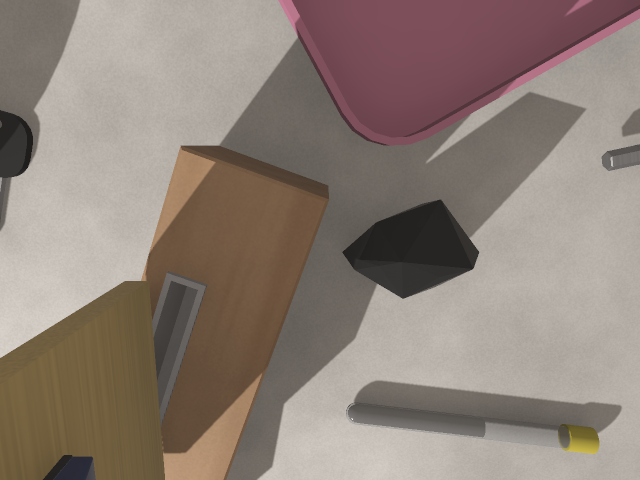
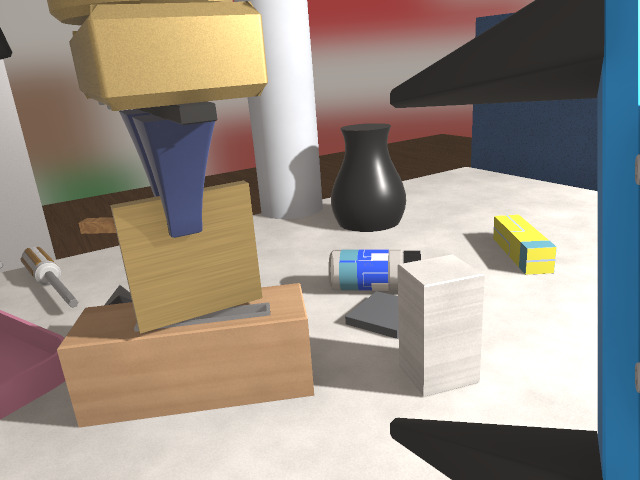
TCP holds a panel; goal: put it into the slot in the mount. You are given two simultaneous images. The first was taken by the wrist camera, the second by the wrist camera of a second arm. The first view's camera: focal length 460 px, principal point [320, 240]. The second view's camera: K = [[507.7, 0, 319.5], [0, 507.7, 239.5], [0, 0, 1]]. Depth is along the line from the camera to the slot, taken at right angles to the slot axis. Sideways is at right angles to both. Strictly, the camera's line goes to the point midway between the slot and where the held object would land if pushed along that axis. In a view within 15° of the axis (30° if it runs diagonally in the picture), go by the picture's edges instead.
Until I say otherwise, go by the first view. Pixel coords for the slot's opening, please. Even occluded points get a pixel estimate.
[154, 382]
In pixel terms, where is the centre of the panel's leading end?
[146, 384]
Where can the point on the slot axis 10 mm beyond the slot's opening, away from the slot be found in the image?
[140, 400]
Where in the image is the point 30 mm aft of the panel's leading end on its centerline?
[91, 451]
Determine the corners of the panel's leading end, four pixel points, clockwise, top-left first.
[125, 280], [149, 280], [165, 478], [143, 478]
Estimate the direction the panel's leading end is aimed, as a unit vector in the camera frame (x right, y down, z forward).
[0.04, -0.19, 0.98]
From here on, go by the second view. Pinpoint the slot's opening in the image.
[203, 315]
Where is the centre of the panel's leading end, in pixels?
[202, 312]
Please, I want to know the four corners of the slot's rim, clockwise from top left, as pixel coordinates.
[141, 318], [266, 304], [266, 311], [138, 326]
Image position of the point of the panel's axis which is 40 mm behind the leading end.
[189, 237]
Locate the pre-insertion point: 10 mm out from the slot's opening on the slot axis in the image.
[200, 297]
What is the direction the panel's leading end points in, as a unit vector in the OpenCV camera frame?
[0.07, 0.93, 0.36]
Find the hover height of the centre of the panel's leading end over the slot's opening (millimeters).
2.3 mm
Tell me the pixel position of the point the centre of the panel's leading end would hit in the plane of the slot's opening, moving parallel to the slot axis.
[203, 316]
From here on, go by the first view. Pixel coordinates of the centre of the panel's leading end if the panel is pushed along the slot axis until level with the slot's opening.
[149, 380]
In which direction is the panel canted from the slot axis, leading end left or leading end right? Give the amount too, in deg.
Right, 1°
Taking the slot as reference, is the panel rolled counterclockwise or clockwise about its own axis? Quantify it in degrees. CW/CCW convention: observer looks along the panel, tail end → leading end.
Counterclockwise, 20°
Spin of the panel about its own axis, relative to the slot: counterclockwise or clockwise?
Counterclockwise
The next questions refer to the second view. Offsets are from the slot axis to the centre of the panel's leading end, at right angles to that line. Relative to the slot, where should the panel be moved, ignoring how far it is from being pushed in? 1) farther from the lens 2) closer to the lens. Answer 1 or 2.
1
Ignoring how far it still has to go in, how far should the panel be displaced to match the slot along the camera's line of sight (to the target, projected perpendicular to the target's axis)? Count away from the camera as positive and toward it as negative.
+1.5 mm
